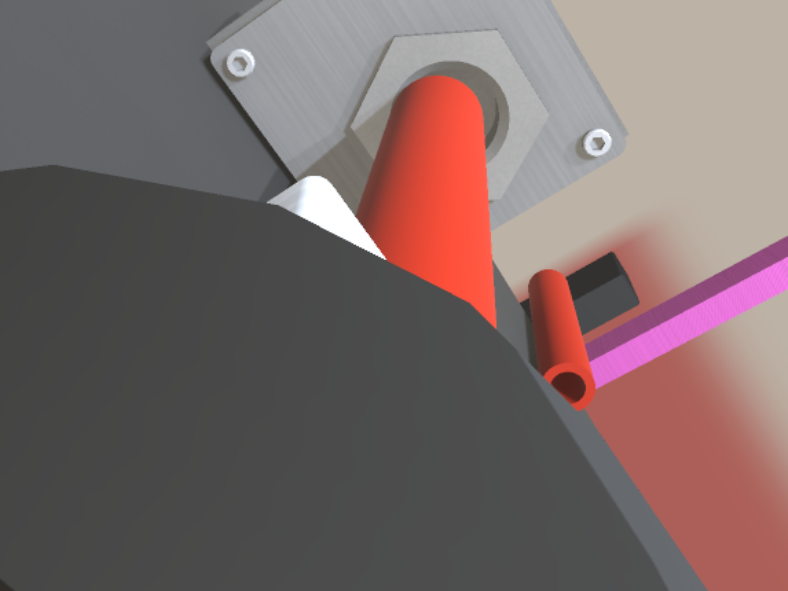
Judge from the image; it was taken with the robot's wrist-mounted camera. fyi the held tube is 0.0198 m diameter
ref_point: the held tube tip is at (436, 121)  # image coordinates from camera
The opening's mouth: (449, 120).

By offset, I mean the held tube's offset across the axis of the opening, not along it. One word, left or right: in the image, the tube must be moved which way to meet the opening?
right

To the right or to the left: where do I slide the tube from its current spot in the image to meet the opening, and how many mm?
To the right, 3 mm

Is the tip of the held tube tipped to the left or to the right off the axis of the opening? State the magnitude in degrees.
right, 3°

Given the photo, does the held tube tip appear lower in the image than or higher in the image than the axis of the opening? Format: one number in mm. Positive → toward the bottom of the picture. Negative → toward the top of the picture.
0

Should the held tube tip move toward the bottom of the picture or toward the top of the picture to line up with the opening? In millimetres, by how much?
0 mm

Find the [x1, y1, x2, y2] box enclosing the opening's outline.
[399, 70, 499, 168]

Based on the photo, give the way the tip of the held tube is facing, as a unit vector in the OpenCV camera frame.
[0.11, -0.38, 0.92]

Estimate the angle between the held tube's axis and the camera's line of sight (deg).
14°

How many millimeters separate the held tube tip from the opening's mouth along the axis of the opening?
Hard to tell from nearly end-on: probably 0 to 19 mm. A side view would settle it.

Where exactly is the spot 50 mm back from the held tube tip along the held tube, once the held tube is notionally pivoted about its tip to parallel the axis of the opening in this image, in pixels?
(443, 198)

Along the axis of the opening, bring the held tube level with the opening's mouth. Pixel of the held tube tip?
(436, 121)
